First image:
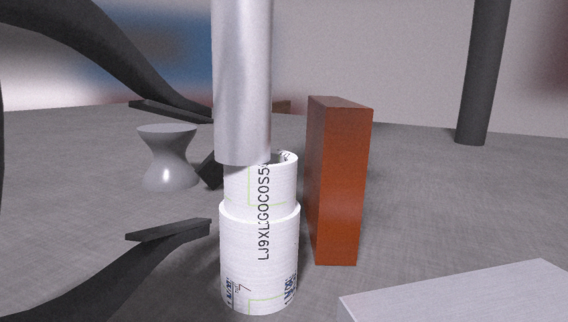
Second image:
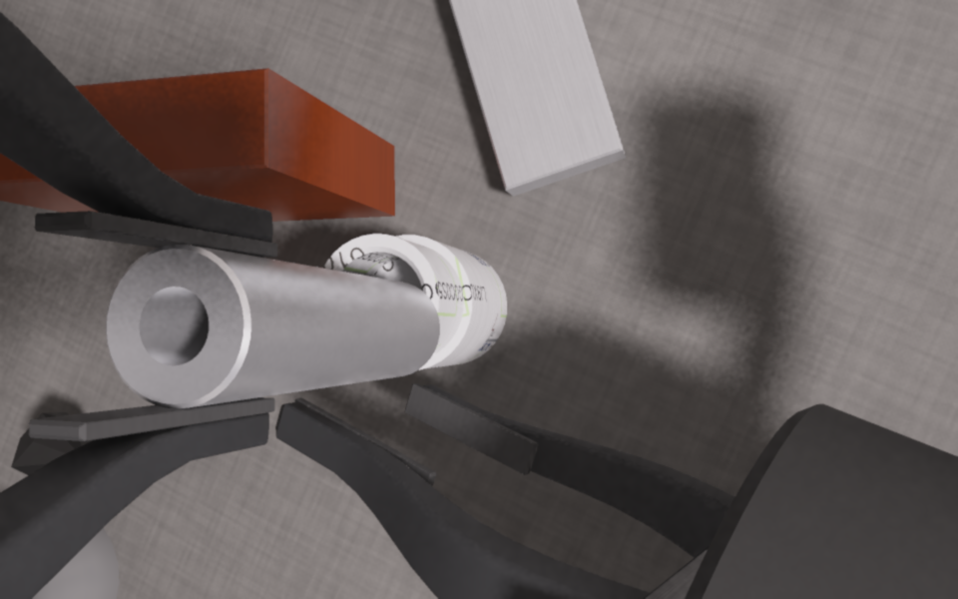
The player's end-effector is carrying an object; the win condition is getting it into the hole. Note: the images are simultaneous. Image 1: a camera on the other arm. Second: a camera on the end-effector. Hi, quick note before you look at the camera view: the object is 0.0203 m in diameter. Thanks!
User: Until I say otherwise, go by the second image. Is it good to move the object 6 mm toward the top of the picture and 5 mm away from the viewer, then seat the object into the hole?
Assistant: Yes. It's already straight, so go ahead.
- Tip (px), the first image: [242, 158]
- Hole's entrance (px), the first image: [260, 156]
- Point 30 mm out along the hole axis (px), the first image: [261, 74]
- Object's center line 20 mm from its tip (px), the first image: [242, 102]
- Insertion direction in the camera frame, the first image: [-0.03, 0.96, 0.27]
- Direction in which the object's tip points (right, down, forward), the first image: [-0.04, 0.96, 0.27]
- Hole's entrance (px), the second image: [375, 299]
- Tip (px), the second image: [394, 329]
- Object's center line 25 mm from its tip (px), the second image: [348, 328]
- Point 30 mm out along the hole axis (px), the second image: [316, 293]
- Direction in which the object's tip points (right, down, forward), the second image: [0.24, 0.04, 0.97]
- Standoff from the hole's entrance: 0 mm
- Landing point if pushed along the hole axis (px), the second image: [394, 329]
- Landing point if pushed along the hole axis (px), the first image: [242, 158]
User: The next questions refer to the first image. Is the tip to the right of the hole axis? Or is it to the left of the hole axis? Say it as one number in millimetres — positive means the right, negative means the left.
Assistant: -7
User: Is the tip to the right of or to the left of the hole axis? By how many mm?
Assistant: 7 mm left
